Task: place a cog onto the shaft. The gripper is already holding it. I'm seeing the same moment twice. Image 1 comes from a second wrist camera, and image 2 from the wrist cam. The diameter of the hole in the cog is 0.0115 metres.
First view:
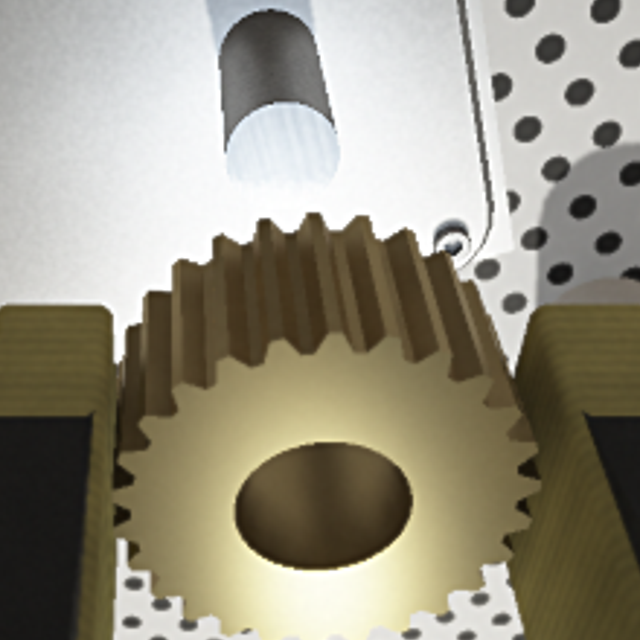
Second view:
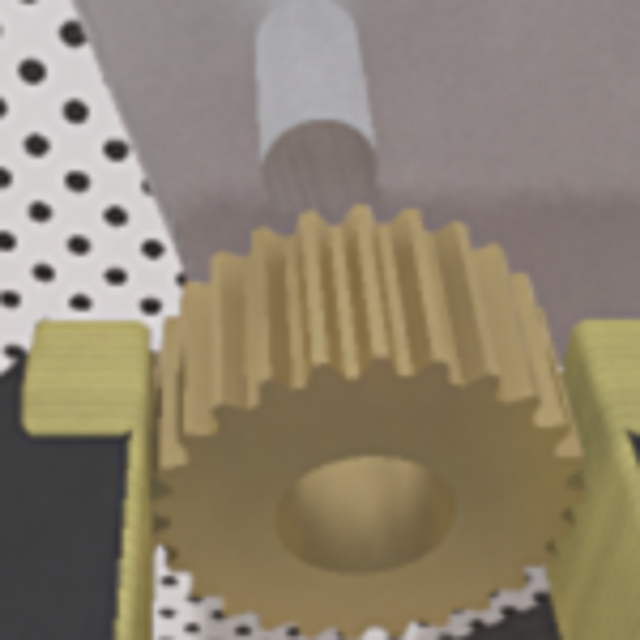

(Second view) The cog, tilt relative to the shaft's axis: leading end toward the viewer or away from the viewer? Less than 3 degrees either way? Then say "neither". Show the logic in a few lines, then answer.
If it were straight, the cog would be seen about 43° from end-on
It's seen about 43° from end-on
Its rear end leans 43 - 43 = 0°
So: neither

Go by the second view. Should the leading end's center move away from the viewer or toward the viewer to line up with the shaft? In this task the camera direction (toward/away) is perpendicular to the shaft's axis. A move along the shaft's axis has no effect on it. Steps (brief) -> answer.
The second view: leading end at (348, 368), shaft at (319, 171)
The first view: leading end at (305, 379), shaft at (282, 157)
Let g be the gap along the axis, d the offset away from the second view's camera, and s the offset to the right in the second view
s ≈ 0.6 mm
In the second view it looks 13.7 mm out along the axis: 0.56 g + 0.83 d = 13.7
In the first view it looks 15.7 mm out along the axis: 0.45 g - 0.89 d - 0.03 s = 15.7
Solving: g = 28.9 mm, d = -3.0 mm
So: Away

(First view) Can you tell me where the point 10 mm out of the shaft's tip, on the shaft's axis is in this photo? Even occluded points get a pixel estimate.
(290, 213)

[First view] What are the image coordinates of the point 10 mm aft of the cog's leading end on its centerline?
(317, 469)

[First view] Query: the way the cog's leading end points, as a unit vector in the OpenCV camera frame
[0.00, -0.68, 0.74]

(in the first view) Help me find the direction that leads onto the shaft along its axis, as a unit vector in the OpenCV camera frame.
[0.00, -0.68, 0.74]

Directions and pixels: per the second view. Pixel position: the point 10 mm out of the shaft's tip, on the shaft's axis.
(326, 239)

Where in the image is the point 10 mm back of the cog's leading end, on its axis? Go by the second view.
(359, 472)

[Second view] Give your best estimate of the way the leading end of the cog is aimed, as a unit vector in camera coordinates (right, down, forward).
[0.00, -0.76, 0.65]

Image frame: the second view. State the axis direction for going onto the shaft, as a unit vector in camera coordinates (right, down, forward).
[0.00, -0.76, 0.65]

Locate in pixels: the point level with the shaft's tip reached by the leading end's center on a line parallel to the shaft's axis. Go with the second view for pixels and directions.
(323, 141)

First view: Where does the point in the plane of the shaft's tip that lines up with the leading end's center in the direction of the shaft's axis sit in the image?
(278, 188)

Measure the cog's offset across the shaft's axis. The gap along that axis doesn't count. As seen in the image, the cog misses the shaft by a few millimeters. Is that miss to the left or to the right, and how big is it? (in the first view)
To the left, 0.7 mm

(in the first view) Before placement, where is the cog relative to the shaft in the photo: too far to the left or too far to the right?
It's too far to the left.
